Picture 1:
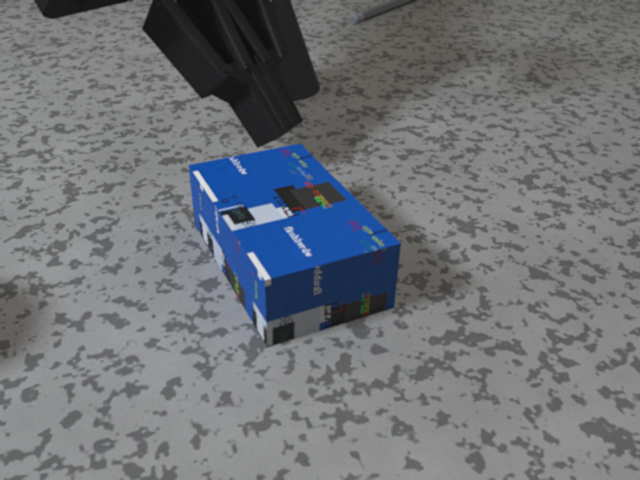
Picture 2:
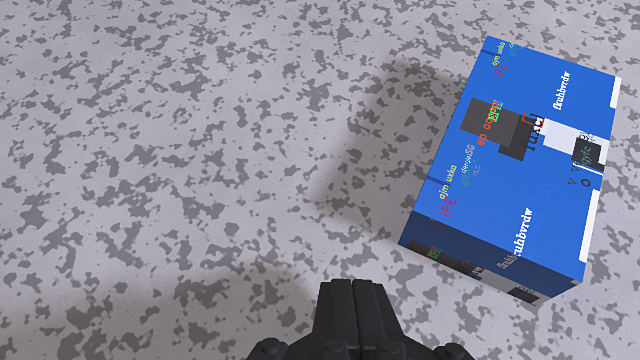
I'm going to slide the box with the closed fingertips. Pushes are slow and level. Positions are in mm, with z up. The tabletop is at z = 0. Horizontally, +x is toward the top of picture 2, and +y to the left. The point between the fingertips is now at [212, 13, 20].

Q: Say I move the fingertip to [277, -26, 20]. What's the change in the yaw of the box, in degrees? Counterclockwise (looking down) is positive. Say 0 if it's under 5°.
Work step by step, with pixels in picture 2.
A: The push goes from [350, 313] to [439, 150].
In picture 2, it goes mostly up.
The center of mass is at [509, 160]. Projected to the push's height, it's at [513, 156].
The push's line passes left of the center of mass.
Pushing up, left of the center of mass, turns it clockwise.
Answer: -24
